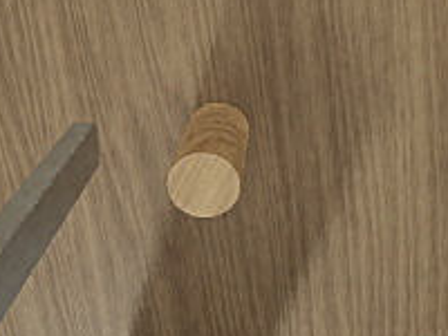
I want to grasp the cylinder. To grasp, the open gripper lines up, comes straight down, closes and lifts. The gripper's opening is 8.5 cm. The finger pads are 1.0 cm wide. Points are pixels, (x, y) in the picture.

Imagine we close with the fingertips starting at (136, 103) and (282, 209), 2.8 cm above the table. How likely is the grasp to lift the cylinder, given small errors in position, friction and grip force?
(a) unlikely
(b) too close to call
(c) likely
c
